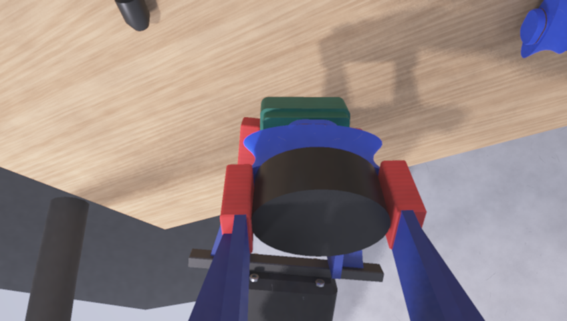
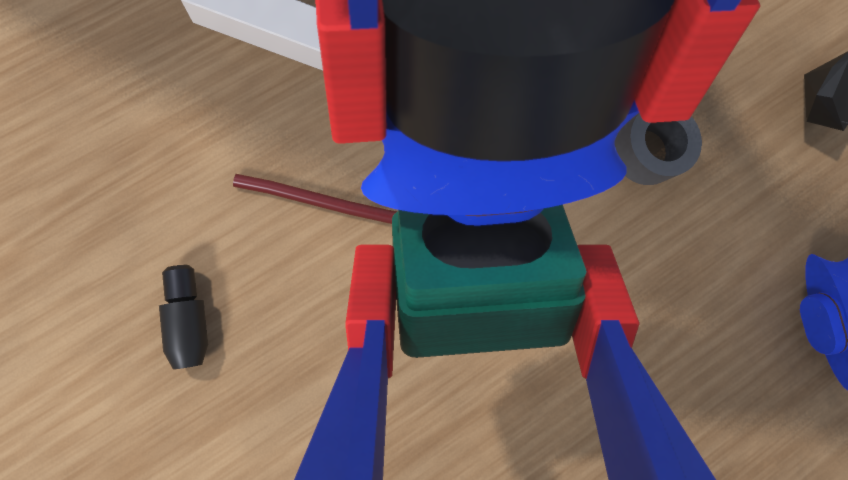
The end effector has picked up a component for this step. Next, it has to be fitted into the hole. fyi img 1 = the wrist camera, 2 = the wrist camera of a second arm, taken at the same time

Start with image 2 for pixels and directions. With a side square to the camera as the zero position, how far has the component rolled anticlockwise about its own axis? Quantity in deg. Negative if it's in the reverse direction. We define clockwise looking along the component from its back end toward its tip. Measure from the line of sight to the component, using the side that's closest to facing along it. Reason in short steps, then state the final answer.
Across its tip, its midline runs from x=440, y=199 to x=544, y=190
Square to the camera, that would run from x=440, y=186 to x=545, y=203
So it's rolled about 17° anticlockwise
=> +17
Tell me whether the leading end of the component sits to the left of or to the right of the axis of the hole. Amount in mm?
Right, 0.1 mm
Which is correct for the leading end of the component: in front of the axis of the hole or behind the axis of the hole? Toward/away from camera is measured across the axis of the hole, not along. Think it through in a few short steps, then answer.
Image 2: tip at x=492, y=195, hole at x=487, y=231
Image 1: tip at x=312, y=135, hole at x=305, y=147
Let g be the gap along the axis, d the offset away from image 2's camera, and s the offset to the right in image 2
s ≈ 0.1 mm
In image 2 it looks 8.4 mm out along the axis: 0.68 g + 0.73 d = 8.4
In image 1 it looks -4.9 mm out along the axis: 0.43 g - 0.81 d + 0.4 s = -4.9
Solving: g = 3.7 mm, d = 8.1 mm
=> Behind
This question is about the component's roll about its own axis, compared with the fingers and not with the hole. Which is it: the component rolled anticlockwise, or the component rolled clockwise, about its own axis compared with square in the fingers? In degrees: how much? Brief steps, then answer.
Across its tip, its midline runs from x=440, y=199 to x=544, y=190
Square in the fingers, that would run from x=440, y=200 to x=544, y=189
So it's rolled about 1° clockwise
=> Clockwise, 1°
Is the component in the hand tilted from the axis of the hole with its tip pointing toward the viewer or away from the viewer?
Away
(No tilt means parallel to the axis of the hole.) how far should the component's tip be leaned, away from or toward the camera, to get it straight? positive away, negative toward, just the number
-10°
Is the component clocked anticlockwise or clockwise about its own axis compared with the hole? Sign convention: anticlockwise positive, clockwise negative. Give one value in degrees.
0
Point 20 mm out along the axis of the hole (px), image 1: x=309, y=169
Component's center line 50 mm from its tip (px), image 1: x=319, y=217
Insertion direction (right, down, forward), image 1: [-0.03, -0.44, 0.90]
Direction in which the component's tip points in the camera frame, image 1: [0.01, -0.59, 0.81]
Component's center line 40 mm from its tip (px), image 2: x=515, y=56
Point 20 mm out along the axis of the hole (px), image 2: x=496, y=163
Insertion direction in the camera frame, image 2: [-0.02, 0.67, 0.74]
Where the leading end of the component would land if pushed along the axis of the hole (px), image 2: x=490, y=206
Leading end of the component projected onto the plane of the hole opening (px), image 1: x=311, y=131
